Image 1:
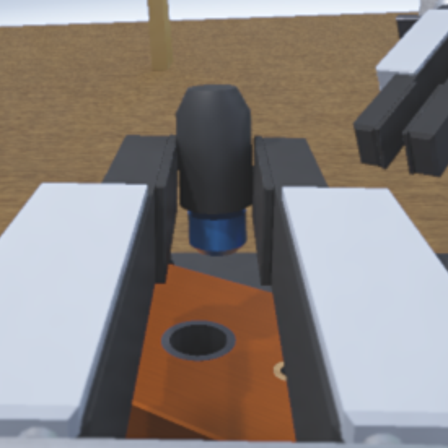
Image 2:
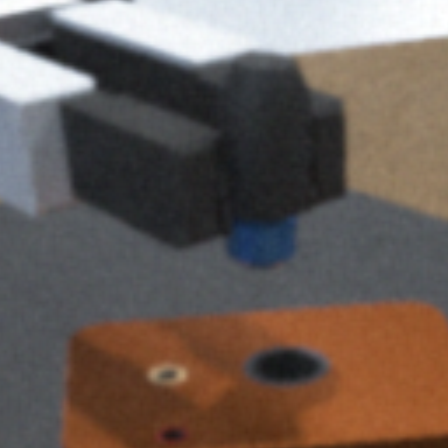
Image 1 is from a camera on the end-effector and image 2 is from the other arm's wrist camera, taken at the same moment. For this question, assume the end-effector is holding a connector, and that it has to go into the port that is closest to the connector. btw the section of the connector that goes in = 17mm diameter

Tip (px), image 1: (218, 248)
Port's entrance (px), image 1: (198, 339)
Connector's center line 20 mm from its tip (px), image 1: (215, 182)
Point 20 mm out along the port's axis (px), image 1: (198, 278)
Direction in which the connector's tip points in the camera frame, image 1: [0.04, 0.99, 0.16]
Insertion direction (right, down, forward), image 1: [0.00, 0.98, 0.20]
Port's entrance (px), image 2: (286, 365)
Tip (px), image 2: (260, 259)
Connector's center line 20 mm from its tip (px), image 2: (262, 179)
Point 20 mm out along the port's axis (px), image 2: (284, 293)
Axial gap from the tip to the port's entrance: 30.1 mm
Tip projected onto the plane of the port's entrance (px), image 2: (264, 370)
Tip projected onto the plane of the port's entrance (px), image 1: (217, 342)

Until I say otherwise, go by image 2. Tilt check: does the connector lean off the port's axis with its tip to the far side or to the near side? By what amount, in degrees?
1 deg to the far side

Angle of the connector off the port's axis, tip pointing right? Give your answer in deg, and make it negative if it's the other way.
-4

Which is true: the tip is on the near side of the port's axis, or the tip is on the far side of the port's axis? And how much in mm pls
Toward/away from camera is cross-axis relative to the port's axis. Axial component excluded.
2.2 mm to the near side

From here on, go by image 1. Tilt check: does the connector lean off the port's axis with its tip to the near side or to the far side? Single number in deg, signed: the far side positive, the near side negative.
-3
